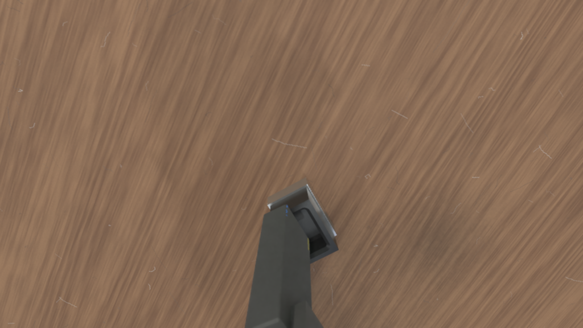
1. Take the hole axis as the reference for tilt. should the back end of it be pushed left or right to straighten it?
right
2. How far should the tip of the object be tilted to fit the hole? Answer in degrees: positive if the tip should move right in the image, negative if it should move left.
-4°
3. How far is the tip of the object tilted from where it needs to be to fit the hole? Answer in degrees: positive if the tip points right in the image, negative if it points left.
+4°
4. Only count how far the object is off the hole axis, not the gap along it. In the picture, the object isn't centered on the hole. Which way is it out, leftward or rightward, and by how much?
Leftward, 10 mm
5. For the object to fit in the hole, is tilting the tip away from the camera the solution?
Yes
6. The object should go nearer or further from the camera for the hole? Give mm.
Further, 9 mm.
